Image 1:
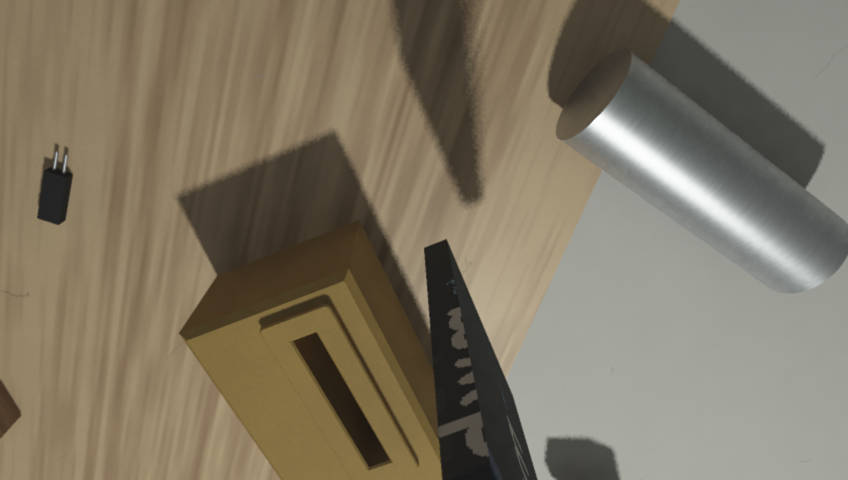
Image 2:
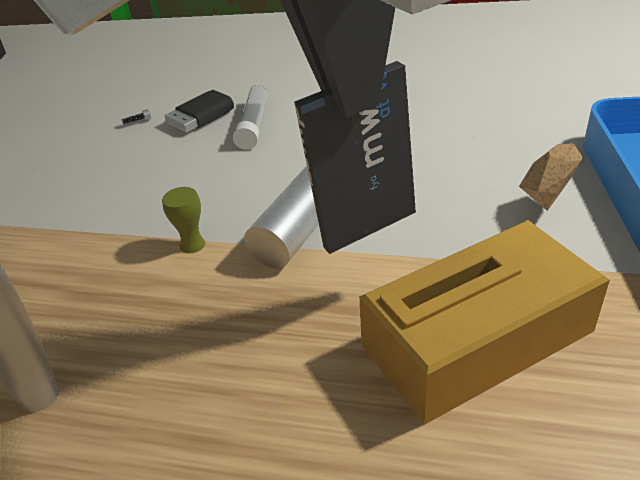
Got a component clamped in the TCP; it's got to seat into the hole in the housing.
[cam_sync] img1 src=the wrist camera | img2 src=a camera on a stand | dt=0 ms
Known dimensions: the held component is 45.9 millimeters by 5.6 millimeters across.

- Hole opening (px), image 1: (344,405)
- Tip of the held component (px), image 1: (470,325)
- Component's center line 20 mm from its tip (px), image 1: (480,370)
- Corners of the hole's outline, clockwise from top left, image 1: (292,341), (316,333), (390,461), (368,468)
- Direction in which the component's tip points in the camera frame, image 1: [-0.04, -0.33, 0.94]
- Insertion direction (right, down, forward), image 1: [-0.03, -0.40, 0.91]
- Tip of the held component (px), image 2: (370,230)
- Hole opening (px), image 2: (451,281)
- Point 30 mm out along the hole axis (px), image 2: (456,226)
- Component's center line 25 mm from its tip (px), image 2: (364,185)
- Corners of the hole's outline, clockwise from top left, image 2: (400,298), (490,256), (501,265), (410,308)
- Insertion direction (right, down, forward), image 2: [0.08, 0.76, 0.64]
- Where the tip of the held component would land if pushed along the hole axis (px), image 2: (370,240)
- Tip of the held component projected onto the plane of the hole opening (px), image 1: (468,311)

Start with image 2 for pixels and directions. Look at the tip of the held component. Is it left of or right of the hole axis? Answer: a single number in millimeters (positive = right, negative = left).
-36

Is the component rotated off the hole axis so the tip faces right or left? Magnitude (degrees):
4.4 degrees right

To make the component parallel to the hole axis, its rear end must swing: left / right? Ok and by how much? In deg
4.4 degrees right

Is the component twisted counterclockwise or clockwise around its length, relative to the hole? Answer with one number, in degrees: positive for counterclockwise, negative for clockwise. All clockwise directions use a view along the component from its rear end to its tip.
0.0

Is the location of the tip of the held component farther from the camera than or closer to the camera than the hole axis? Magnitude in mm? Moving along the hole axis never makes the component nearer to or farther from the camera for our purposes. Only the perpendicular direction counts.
25 mm farther

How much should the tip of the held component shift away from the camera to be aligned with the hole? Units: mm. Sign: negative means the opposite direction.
-25

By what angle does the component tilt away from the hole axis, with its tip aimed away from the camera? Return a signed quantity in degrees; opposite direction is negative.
0.7

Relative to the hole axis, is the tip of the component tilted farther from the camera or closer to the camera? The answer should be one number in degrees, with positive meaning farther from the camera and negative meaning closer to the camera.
0.7

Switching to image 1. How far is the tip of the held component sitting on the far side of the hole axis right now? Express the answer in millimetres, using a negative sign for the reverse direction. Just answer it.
-30
